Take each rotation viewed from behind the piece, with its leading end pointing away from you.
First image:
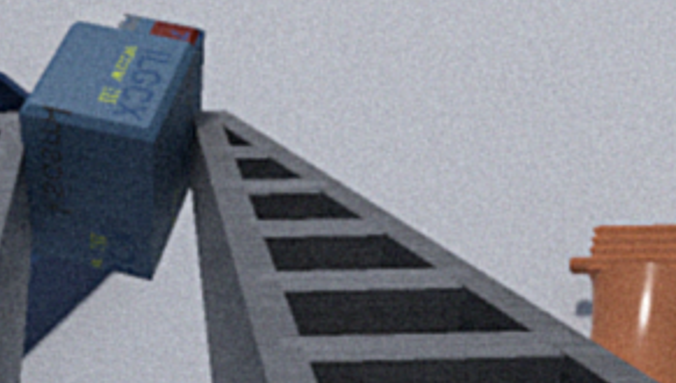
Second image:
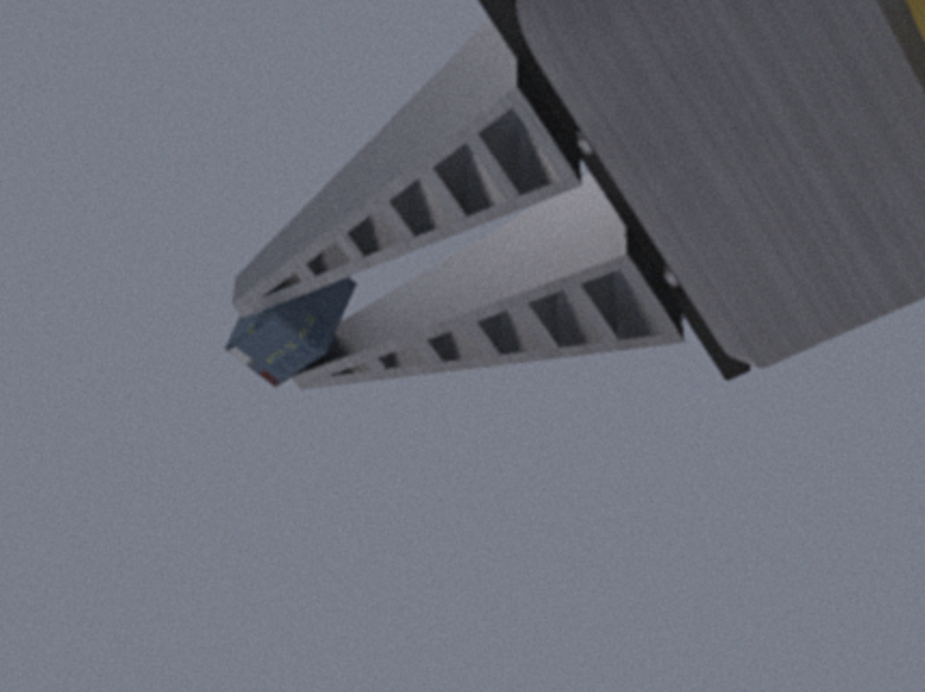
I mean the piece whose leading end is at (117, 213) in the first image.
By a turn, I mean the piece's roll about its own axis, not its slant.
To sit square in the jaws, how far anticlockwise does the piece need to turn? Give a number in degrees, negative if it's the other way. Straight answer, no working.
+19
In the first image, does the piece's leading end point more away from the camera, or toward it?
away
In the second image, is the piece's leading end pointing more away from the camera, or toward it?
toward
